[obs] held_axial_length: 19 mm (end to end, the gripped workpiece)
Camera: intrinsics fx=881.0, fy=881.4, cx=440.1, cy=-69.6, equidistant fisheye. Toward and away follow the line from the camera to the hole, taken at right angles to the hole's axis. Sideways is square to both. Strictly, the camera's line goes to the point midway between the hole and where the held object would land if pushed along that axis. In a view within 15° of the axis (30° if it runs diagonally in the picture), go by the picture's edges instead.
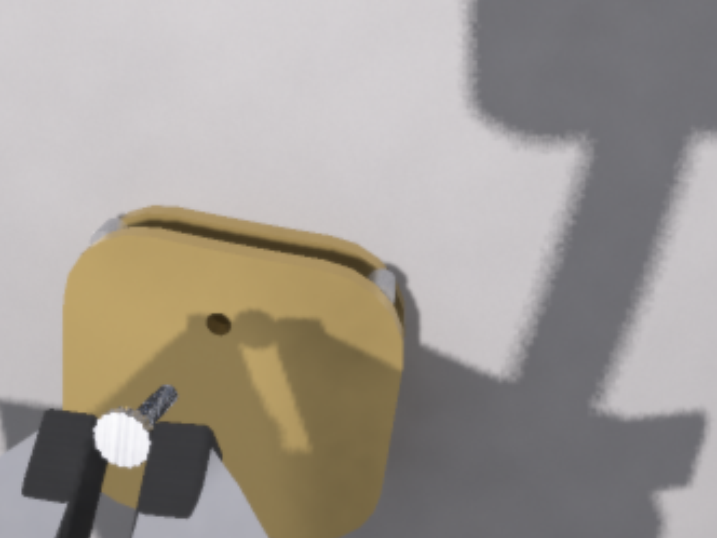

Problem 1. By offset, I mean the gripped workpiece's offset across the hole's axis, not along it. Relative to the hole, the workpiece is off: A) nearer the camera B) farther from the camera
A
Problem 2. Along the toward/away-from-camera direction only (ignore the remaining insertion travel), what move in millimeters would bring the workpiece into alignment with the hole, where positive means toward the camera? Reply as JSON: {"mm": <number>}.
{"mm": -3.4}
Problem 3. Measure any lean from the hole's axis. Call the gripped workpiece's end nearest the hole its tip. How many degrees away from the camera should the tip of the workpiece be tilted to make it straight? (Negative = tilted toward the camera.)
-11°
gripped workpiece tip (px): (168, 394)
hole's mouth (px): (218, 324)
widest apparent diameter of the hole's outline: 26 px
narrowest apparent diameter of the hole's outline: 21 px
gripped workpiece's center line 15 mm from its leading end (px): (131, 430)
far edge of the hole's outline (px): (213, 333)
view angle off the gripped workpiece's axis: 26°
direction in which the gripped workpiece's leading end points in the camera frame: [0.00, 0.20, 0.98]
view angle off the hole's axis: 30°
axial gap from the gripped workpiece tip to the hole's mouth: 30.1 mm
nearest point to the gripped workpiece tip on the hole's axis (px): (172, 417)
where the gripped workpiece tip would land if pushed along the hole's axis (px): (216, 303)
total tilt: 13°
